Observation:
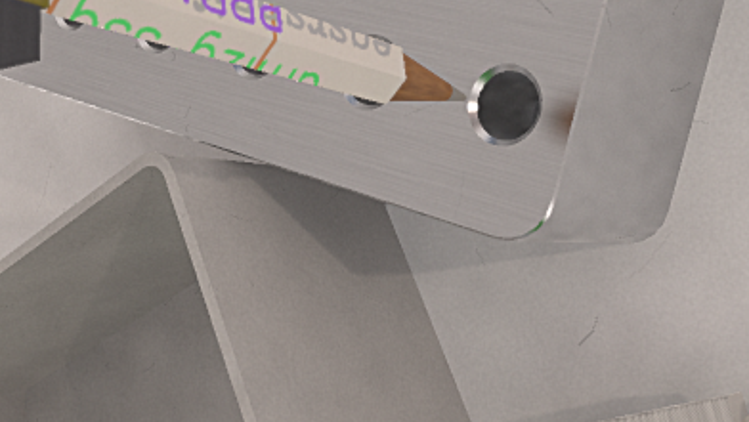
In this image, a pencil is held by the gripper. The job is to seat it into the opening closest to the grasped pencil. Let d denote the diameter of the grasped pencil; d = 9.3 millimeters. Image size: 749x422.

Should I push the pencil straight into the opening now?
Not yet. Swing the pencil's back end 9 degrees closer to the camera, pivoting on its leading end. Then slide it straight in.
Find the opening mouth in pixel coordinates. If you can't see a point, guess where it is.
(504, 104)
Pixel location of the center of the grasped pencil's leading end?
(464, 97)
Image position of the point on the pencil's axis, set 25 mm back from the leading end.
(348, 62)
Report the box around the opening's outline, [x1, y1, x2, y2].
[473, 69, 536, 139]
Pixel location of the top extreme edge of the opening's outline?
(513, 70)
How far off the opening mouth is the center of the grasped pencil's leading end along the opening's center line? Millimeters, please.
13.8 mm
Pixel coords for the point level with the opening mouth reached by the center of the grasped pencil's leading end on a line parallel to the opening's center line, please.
(507, 108)
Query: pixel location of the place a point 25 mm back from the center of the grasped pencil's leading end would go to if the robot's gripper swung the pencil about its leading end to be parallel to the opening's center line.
(368, 74)
